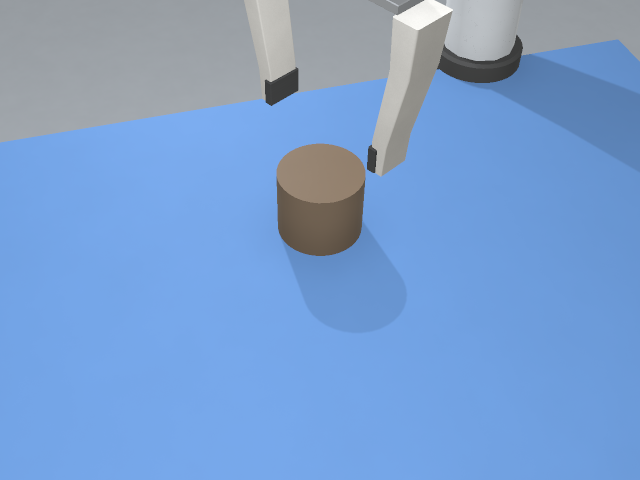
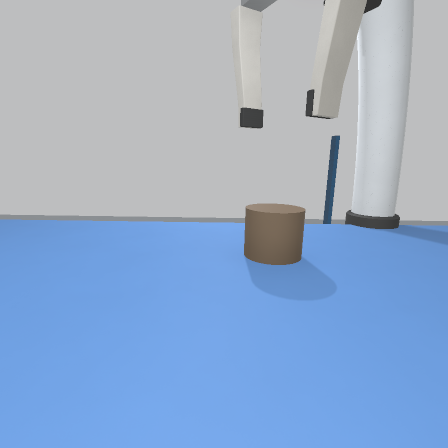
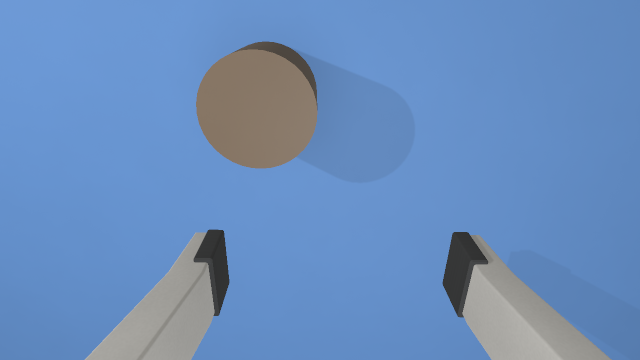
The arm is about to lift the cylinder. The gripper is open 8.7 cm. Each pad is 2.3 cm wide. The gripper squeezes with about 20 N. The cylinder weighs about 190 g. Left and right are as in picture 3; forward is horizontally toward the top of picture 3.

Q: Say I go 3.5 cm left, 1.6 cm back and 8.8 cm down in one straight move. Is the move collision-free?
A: Yes
